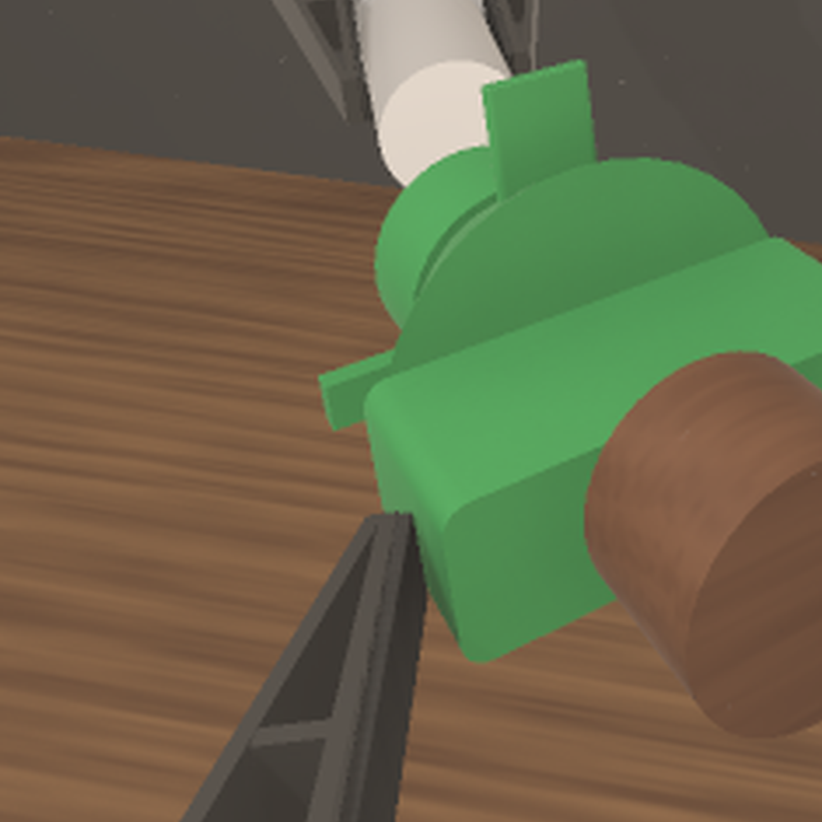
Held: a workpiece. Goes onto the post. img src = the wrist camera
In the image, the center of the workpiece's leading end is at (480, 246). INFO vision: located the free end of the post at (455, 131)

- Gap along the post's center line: 31.8 mm
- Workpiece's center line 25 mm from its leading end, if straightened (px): (511, 342)
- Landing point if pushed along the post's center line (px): (451, 156)

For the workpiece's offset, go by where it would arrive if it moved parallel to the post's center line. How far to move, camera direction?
3.8 mm toward the camera.

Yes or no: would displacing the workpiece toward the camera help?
Yes

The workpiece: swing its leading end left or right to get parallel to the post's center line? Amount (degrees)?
13° right

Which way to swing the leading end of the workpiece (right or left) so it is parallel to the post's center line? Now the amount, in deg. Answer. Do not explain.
13° right

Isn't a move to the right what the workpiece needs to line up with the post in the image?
Yes

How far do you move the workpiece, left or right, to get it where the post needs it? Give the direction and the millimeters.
1.8 mm right
